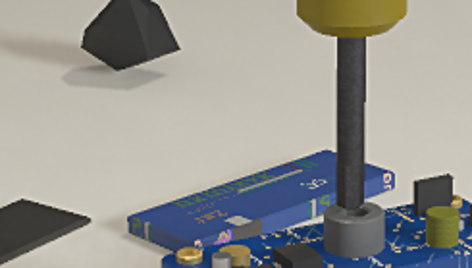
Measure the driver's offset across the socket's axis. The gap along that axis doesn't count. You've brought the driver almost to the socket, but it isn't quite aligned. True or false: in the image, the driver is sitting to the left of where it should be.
True
